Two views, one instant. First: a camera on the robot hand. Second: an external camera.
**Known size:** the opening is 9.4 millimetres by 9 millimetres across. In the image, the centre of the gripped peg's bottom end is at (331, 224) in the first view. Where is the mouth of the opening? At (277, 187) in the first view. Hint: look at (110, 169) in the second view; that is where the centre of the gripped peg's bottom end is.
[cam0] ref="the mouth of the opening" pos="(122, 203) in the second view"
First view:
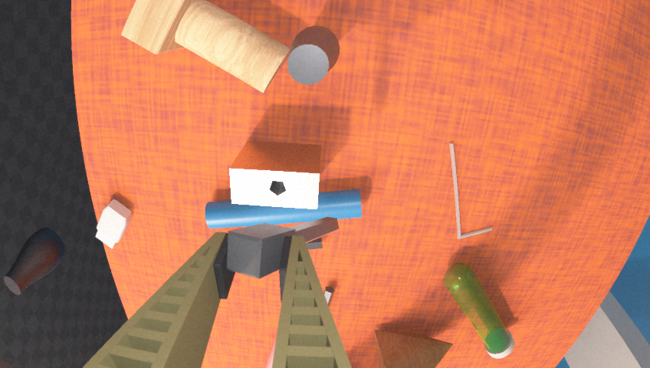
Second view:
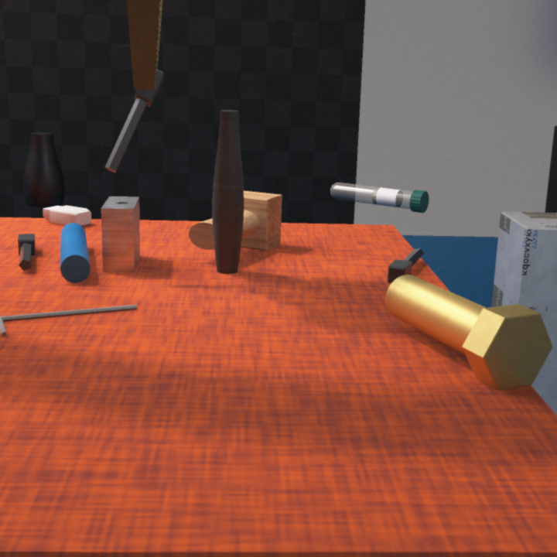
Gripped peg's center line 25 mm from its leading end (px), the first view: (310, 231)
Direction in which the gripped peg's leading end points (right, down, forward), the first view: [0.36, -0.01, 0.93]
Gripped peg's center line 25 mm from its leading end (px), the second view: (126, 136)
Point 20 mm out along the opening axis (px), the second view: (121, 174)
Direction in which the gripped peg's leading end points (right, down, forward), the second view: [-0.37, 0.91, -0.17]
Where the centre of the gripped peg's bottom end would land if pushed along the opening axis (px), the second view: (111, 210)
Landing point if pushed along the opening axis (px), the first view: (331, 197)
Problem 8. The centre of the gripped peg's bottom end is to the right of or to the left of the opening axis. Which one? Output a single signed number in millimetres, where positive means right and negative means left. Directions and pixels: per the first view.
30
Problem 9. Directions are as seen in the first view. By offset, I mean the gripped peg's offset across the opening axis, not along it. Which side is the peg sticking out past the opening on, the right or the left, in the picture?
right
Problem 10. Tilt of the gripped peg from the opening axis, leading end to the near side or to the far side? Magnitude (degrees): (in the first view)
22.1° to the far side
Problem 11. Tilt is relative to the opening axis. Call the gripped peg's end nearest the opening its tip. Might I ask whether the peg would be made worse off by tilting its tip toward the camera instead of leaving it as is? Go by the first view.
No
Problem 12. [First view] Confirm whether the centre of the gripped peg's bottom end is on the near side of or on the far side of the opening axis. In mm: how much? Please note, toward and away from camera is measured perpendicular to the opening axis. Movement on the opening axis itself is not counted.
1 mm to the far side
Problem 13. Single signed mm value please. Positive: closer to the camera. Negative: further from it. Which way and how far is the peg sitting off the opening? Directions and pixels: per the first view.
-1
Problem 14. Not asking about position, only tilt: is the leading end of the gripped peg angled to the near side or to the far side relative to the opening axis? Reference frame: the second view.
Near side
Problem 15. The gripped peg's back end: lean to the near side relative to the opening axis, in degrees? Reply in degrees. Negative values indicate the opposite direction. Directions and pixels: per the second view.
-21.2
